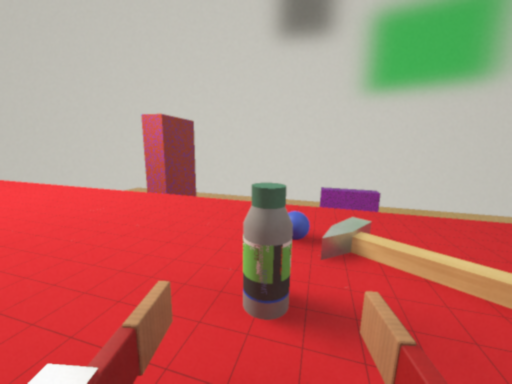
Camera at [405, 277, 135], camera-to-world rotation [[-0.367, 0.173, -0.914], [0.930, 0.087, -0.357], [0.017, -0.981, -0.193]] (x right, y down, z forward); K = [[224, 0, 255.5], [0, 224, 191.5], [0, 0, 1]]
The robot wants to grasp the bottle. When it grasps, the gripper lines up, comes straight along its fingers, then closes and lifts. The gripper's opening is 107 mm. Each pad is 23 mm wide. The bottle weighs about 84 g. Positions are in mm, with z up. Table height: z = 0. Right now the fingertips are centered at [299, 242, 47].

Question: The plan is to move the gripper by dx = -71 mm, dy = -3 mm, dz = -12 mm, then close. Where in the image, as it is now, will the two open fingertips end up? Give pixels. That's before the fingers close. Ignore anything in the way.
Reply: [227, 263] and [351, 268]

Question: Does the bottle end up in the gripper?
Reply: Yes.
